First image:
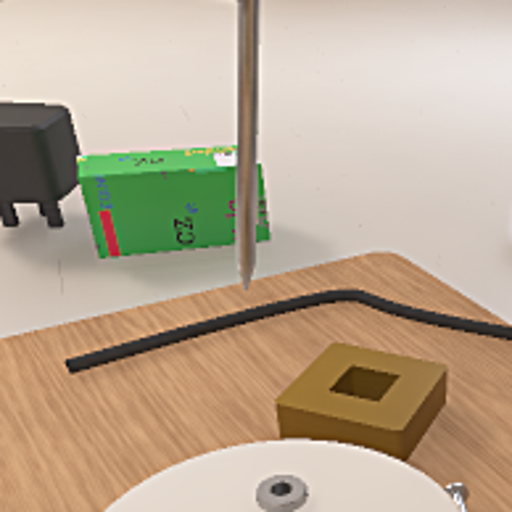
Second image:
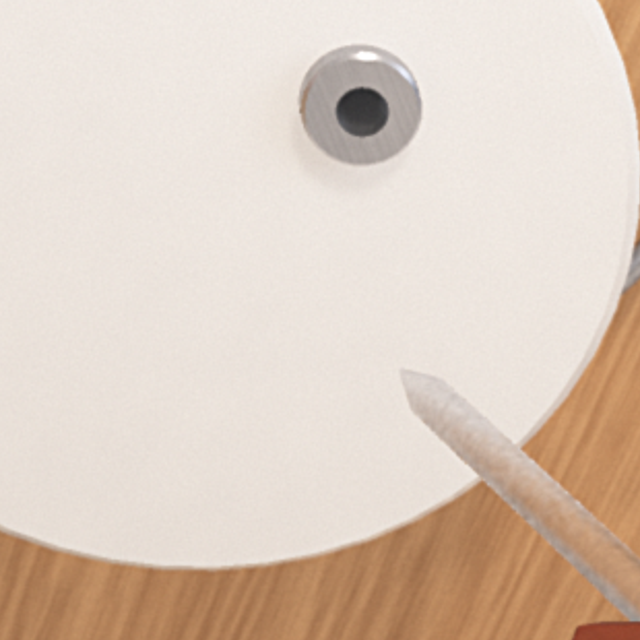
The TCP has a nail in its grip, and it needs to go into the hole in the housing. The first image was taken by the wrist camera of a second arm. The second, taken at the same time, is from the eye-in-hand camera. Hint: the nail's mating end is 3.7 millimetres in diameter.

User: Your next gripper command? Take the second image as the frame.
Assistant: Tilt the nail's tail end 18° to the left and 2° further from the camera, pivoting on its tip. Move the nail 2.0 mm to the right. Then push it straight in.
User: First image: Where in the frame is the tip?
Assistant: [245, 290]
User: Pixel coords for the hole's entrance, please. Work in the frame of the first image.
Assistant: [281, 488]
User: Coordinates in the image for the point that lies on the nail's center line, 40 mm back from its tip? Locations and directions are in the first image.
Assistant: [248, 59]
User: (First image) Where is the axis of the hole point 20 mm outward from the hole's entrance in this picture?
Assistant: [271, 418]
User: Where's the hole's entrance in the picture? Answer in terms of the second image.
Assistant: [362, 112]
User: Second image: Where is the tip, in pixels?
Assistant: [401, 371]
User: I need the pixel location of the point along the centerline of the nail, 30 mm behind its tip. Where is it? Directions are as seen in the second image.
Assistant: [570, 529]
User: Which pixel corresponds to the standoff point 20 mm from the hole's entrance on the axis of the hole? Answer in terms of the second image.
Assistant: [384, 201]
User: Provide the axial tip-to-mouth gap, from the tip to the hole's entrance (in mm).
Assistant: 50.9 mm
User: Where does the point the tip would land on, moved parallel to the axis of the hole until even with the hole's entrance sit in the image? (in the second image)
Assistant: [341, 114]
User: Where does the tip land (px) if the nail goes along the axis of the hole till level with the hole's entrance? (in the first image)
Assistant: [275, 493]
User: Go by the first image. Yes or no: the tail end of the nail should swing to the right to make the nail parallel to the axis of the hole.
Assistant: No
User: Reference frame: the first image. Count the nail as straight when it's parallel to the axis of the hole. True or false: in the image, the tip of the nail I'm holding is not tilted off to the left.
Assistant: False
